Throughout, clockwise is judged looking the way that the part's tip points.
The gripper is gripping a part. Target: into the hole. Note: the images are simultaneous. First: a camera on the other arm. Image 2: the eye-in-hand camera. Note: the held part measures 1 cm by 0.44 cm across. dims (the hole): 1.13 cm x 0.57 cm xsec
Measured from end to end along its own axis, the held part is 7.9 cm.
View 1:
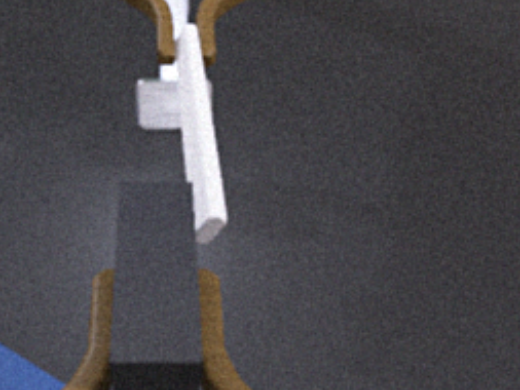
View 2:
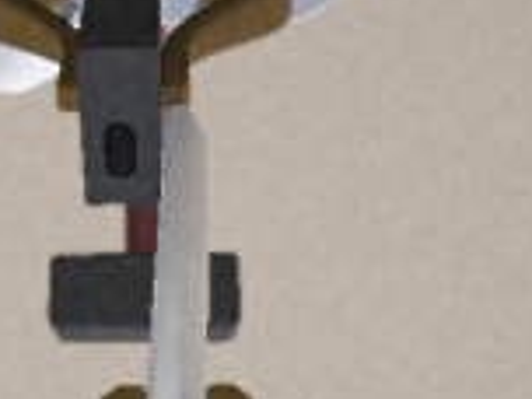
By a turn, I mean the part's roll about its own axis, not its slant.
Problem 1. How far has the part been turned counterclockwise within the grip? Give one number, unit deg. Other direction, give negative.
+27
